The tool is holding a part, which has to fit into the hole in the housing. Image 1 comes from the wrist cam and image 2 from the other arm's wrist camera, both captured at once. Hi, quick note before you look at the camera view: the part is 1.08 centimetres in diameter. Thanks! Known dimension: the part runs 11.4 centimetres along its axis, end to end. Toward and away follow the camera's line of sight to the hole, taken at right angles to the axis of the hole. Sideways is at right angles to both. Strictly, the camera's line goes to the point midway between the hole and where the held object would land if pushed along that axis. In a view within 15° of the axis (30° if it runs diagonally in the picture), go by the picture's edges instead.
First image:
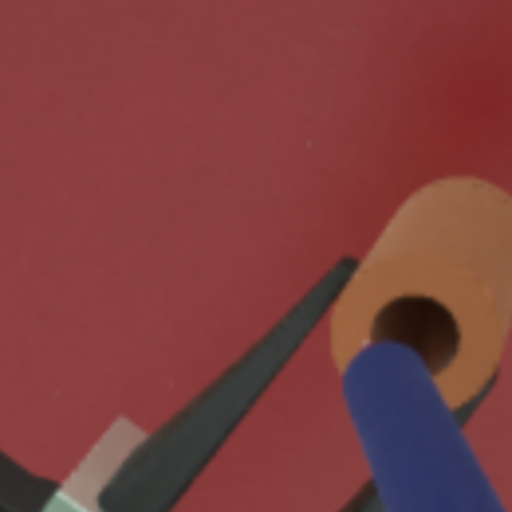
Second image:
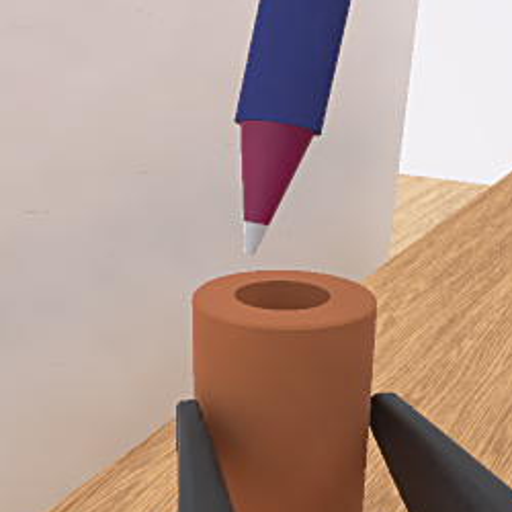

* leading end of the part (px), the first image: (366, 345)
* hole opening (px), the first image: (414, 337)
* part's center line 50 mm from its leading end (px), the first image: (432, 486)
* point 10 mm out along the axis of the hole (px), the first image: (403, 360)
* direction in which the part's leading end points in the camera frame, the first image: [0.03, -0.44, 0.90]
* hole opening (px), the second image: (281, 294)
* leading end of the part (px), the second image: (249, 254)
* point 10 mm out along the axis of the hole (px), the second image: (283, 221)
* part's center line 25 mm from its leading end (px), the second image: (292, 56)
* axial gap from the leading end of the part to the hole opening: 0.7 cm
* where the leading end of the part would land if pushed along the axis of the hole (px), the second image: (249, 302)
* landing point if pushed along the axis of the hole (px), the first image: (375, 330)

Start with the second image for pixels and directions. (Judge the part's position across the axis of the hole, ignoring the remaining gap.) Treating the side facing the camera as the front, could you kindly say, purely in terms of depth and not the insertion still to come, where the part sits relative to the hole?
In front of it

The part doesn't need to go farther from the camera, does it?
Yes, it does.

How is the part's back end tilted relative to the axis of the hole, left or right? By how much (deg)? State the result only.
right, 11°

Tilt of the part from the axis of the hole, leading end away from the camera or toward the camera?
toward

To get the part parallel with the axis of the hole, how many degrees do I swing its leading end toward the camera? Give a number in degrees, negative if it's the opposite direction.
-14

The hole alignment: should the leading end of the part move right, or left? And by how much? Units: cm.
right, 0.4 cm

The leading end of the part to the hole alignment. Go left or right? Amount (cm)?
right, 0.4 cm

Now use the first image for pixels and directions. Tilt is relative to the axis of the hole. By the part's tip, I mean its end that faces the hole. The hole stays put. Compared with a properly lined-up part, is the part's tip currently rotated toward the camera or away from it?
The tip is rotated 8° away from the camera.
